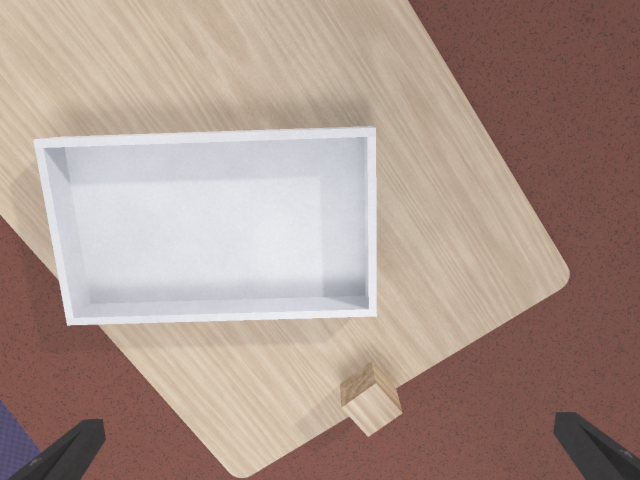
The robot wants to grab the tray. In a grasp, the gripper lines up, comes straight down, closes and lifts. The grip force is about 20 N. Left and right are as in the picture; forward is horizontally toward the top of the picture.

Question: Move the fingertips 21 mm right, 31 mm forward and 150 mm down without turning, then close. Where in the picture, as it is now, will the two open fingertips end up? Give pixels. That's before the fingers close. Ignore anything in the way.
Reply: (274, 178) and (464, 174)

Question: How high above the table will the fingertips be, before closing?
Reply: 16 mm

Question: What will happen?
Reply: It's held firmly, and lifts cleanly.
